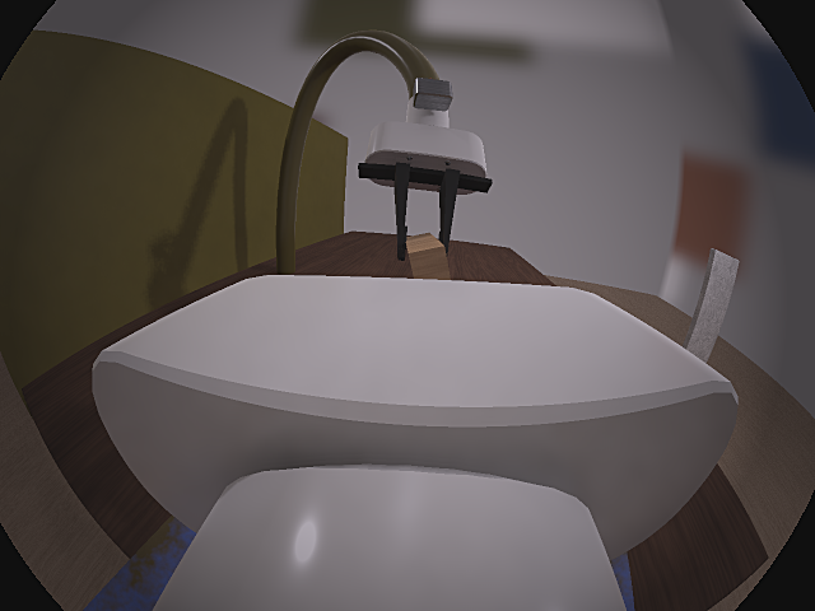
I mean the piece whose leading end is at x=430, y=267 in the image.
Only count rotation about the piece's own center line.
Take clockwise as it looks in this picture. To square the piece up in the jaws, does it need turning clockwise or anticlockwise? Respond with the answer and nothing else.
Clockwise
